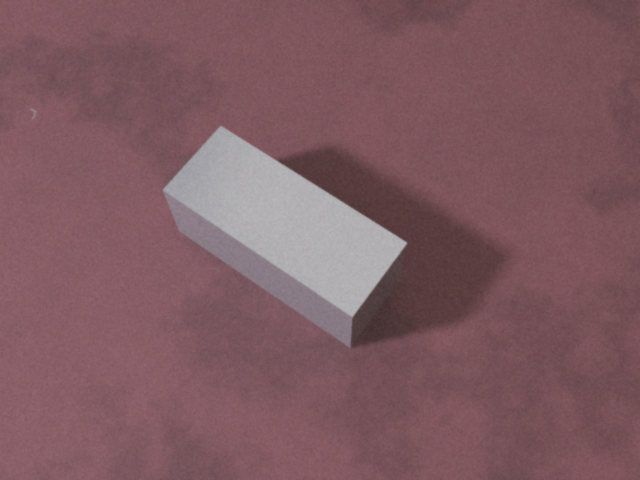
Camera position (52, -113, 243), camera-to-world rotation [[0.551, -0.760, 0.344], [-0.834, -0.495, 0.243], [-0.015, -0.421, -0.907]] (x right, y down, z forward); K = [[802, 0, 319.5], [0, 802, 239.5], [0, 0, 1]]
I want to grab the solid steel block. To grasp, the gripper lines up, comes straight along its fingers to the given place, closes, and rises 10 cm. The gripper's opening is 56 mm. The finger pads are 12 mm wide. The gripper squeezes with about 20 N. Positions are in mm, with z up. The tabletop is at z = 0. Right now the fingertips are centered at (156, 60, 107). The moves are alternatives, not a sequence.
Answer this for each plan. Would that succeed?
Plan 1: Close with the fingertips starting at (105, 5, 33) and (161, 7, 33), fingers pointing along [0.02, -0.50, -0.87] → No
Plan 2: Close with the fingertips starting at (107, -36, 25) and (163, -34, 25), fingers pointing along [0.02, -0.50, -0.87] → Yes
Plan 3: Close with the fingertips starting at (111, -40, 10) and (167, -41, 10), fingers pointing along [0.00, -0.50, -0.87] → Yes
